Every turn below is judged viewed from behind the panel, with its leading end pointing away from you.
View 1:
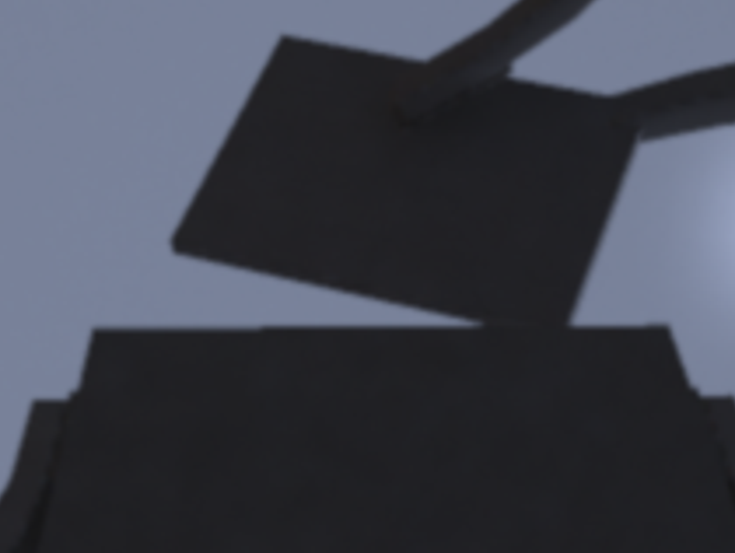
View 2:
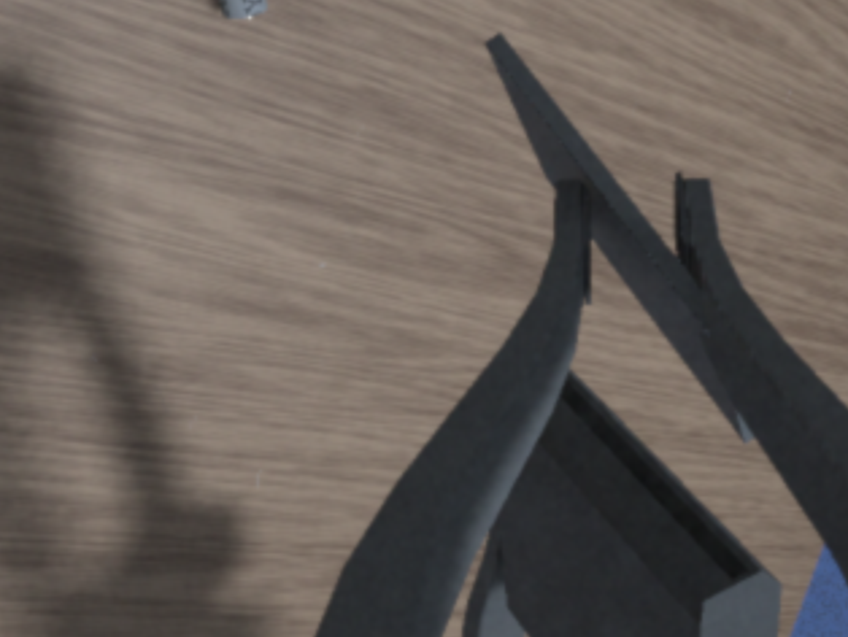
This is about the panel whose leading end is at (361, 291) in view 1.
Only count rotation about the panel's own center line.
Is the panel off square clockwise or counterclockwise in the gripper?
Counterclockwise
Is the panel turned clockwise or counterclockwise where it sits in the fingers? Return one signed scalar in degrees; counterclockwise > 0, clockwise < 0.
32
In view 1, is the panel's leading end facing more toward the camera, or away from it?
Toward
